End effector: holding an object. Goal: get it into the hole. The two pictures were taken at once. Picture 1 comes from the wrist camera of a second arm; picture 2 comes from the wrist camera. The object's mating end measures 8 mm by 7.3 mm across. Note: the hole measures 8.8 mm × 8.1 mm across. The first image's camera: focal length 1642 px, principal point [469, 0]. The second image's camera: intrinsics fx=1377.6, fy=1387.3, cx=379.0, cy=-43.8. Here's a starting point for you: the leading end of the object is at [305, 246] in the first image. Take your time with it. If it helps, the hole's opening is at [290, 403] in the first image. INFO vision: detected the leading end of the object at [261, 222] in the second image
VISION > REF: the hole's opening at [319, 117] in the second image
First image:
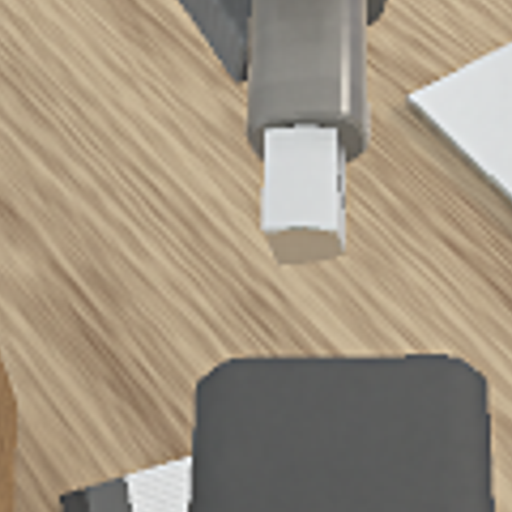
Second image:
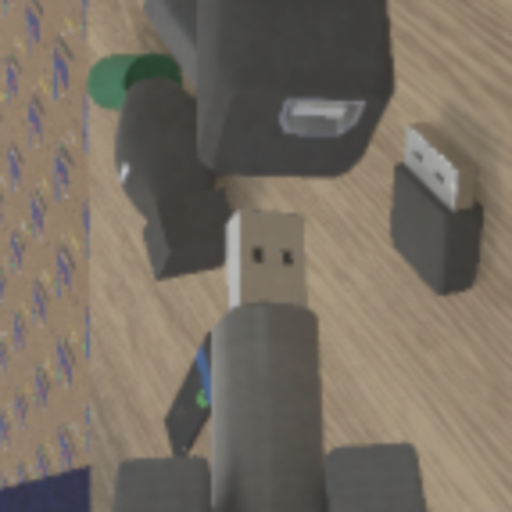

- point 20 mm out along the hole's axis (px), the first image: [294, 223]
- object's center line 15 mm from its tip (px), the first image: [307, 119]
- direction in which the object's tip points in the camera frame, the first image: [0.04, 0.82, -0.58]
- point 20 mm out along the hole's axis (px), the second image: [327, 270]
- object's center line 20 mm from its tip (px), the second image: [266, 391]
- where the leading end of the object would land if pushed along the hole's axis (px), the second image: [258, 120]
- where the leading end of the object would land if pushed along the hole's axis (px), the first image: [303, 373]
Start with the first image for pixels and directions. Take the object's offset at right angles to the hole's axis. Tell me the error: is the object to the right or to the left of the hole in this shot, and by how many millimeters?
To the right, 1.2 millimeters
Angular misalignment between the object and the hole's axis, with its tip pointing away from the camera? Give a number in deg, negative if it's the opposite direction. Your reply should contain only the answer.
0
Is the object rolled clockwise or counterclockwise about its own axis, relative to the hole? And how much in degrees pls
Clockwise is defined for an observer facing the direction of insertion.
10 degrees clockwise
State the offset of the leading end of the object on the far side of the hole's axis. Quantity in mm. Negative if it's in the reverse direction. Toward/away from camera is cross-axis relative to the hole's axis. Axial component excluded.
-7.5
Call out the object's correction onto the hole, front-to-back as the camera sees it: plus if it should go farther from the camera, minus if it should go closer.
+7.5 mm
